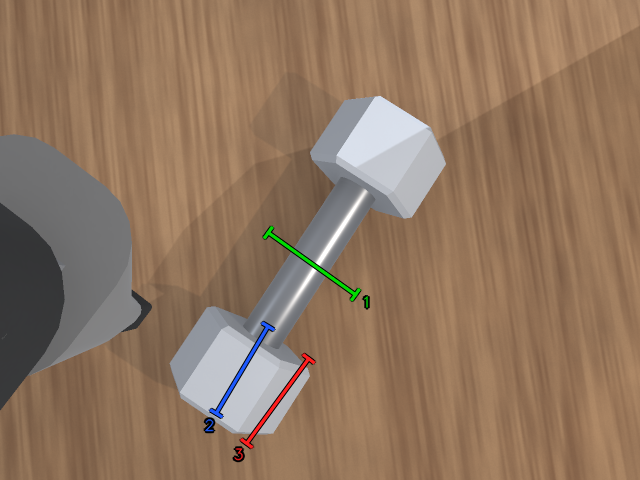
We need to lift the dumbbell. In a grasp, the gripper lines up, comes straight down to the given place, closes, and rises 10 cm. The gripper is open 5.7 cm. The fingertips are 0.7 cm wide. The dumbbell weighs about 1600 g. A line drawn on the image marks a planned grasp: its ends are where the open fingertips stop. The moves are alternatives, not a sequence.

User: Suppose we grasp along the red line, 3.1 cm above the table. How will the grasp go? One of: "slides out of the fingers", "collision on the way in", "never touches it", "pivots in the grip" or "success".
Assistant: slides out of the fingers

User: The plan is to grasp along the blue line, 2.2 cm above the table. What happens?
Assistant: A finger hits the dumbbell on the way in.

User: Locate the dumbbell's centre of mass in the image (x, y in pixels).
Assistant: [309, 262]
